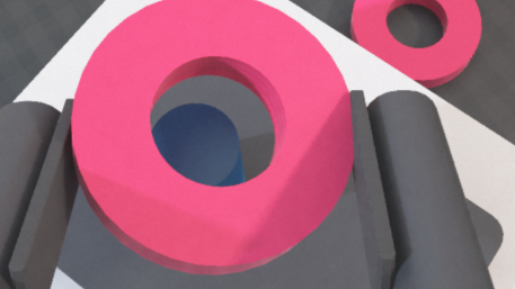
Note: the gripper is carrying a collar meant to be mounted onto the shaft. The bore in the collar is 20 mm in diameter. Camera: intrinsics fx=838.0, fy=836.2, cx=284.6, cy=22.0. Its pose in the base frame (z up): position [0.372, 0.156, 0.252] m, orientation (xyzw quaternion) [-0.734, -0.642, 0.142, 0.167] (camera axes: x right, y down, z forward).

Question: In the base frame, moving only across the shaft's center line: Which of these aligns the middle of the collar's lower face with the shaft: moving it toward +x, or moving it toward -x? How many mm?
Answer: -x, 2.2 mm

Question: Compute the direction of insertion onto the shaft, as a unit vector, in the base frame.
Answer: [0.00, 0.00, -1.00]

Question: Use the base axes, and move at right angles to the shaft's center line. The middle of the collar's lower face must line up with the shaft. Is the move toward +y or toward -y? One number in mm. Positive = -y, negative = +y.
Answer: 3.6

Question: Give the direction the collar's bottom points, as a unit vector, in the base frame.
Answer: [-0.02, -0.21, -0.98]

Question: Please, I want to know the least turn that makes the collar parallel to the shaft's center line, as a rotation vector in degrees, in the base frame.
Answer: [12, -1, 0]

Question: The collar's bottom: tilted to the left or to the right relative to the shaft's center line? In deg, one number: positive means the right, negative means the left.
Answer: -12

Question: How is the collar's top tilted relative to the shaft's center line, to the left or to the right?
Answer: Right

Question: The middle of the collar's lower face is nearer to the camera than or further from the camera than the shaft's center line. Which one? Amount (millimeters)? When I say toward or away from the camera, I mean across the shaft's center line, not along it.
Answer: Nearer, 2.8 mm

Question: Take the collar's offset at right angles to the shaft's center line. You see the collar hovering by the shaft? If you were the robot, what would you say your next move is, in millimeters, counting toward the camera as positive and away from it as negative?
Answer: -2.8 mm

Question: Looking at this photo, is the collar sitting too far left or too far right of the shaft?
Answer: It's sitting too far right.

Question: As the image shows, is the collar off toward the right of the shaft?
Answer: Yes
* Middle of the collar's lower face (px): [211, 135]
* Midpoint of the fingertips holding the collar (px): [217, 120]
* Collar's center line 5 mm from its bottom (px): [216, 125]
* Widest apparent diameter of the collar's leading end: 271 px
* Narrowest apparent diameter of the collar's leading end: 257 px
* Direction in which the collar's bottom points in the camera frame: [-0.22, 0.42, 0.88]
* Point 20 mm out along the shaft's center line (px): [180, 106]
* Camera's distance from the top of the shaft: 14.2 cm
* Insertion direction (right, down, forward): [-0.01, 0.43, 0.90]
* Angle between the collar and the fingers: 56 degrees
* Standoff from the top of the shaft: 11.2 mm
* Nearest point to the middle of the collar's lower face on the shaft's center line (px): [186, 125]
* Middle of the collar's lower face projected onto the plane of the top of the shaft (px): [216, 156]
